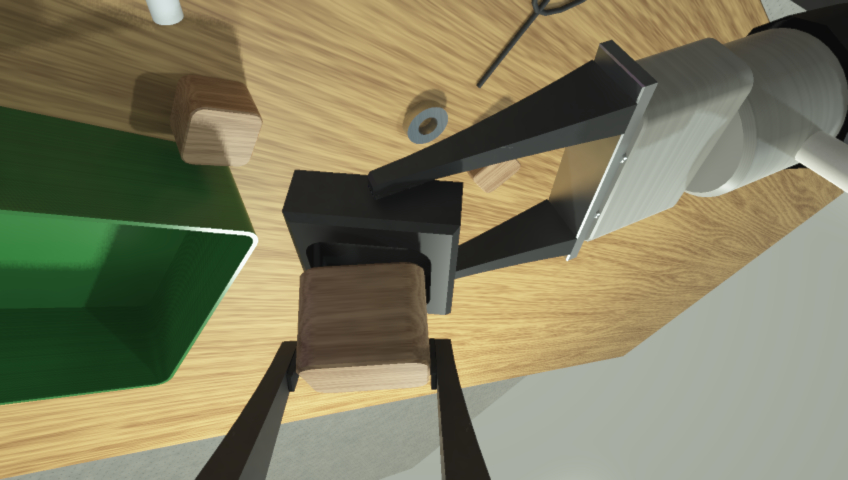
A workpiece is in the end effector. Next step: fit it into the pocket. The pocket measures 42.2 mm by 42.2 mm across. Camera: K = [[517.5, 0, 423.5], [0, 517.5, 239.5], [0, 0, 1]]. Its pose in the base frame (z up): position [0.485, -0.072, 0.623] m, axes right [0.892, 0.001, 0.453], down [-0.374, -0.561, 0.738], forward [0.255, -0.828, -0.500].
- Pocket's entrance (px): [371, 278]
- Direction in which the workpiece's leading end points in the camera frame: [-0.07, -0.89, 0.44]
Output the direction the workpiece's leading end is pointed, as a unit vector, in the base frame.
[0.39, 0.14, -0.91]
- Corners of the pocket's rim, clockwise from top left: [301, 239], [432, 250], [429, 310], [321, 300]
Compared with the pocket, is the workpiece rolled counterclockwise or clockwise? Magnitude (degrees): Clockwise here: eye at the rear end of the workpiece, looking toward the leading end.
0 deg
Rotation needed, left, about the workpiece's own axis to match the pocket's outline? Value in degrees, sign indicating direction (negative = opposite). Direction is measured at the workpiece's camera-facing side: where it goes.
0
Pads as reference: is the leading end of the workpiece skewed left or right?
Left
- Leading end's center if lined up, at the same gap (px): [369, 291]
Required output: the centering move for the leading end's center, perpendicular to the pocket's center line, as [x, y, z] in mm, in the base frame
[0.7, -3.0, 0.4]
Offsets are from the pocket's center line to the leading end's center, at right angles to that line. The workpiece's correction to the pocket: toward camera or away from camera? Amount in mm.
Away from camera, 3 mm.
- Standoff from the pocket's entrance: 5 mm
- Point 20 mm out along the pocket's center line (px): [362, 330]
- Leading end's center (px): [365, 286]
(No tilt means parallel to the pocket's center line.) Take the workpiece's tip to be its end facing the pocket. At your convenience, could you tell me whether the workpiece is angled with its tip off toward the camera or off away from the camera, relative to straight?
Toward
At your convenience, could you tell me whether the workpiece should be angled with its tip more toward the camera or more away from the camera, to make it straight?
Away
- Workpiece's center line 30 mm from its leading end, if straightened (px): [351, 370]
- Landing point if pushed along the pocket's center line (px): [368, 273]
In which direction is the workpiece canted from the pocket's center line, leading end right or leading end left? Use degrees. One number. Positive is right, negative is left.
-10
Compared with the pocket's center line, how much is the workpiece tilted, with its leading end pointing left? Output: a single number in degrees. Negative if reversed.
10
